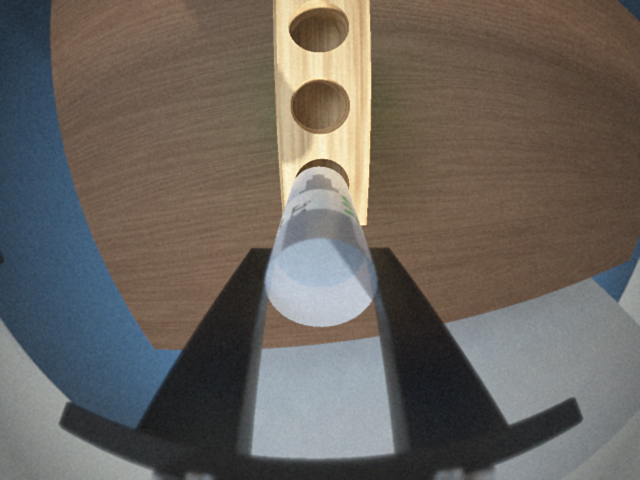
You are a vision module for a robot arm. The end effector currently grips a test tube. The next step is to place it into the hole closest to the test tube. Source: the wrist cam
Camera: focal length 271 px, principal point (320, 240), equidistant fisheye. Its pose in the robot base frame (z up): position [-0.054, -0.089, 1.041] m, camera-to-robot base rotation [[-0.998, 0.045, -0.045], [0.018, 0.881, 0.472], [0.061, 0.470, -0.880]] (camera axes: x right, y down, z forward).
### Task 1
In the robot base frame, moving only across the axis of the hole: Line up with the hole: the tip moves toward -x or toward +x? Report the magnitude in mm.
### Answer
2.1 mm -x
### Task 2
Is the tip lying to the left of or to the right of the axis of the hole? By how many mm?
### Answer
2.1 mm left
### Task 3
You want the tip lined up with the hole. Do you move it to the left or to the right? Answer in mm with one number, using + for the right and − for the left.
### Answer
+2.1
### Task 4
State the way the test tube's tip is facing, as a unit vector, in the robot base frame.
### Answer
[-0.05, 0.00, -1.00]
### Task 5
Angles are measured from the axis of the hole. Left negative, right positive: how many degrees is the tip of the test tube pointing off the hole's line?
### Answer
3°
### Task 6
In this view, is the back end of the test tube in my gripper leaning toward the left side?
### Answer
Yes
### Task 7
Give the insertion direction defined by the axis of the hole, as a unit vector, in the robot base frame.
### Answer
[0.00, 0.00, -1.00]
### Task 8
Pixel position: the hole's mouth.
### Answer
(321, 185)
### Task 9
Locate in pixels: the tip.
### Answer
(319, 194)
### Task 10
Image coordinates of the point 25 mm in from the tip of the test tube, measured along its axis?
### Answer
(319, 214)
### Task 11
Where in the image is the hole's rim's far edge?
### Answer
(327, 210)
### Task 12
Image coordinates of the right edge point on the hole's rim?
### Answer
(348, 180)
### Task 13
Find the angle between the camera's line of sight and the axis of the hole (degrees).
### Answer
17
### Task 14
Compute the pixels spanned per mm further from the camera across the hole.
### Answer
1.8
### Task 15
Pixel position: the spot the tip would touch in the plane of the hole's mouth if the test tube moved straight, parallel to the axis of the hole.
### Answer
(317, 186)
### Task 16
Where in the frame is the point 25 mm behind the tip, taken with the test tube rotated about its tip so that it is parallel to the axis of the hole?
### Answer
(323, 214)
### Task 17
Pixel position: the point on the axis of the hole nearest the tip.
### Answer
(323, 193)
